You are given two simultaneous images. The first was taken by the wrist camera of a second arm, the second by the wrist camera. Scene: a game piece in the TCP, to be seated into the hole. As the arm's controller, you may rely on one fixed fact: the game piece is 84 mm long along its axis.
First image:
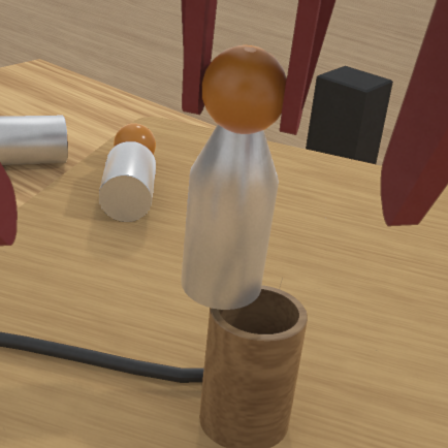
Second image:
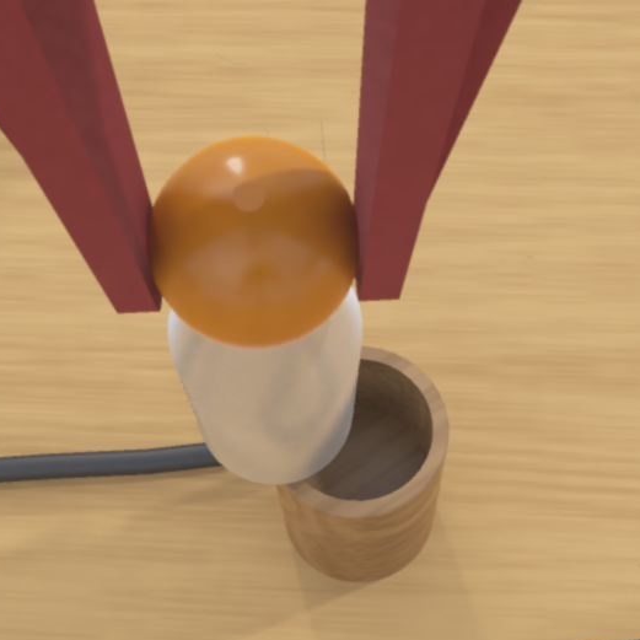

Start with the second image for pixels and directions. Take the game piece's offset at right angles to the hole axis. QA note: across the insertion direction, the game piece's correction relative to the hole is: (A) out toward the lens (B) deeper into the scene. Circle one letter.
A
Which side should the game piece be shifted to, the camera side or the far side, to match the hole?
The camera side, 2.9 mm.
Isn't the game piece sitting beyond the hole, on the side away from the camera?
Yes
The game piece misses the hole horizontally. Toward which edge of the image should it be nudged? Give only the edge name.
right
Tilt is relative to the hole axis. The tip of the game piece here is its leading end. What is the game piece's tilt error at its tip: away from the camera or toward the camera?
The tip is off by 7° away from the camera.
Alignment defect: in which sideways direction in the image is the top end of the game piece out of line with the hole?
Right
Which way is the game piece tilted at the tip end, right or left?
Left
